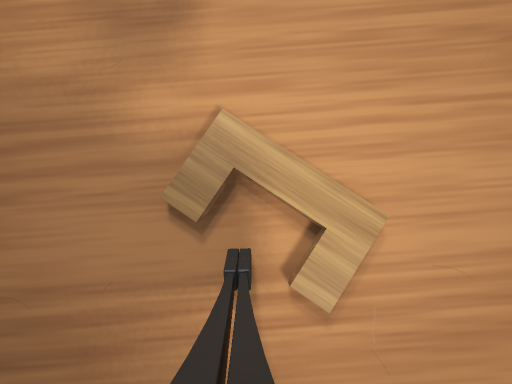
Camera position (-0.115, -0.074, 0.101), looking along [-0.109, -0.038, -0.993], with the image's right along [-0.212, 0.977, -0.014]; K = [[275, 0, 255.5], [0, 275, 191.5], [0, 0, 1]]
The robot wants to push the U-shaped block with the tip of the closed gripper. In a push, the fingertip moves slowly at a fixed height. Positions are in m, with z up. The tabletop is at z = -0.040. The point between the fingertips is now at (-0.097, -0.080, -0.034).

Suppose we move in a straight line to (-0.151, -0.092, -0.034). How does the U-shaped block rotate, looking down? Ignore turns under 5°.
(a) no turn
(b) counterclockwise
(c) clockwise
c

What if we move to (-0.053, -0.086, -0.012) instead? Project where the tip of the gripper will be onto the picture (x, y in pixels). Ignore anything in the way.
(196, 375)
